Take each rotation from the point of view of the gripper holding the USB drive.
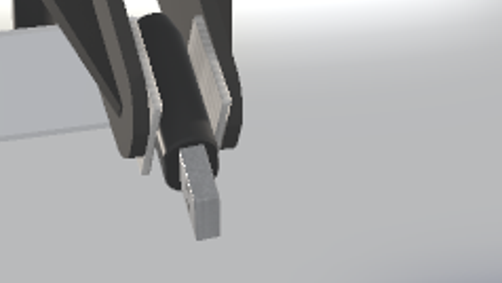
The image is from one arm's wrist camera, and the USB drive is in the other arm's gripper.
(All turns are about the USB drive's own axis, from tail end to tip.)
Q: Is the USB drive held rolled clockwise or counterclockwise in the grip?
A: clockwise
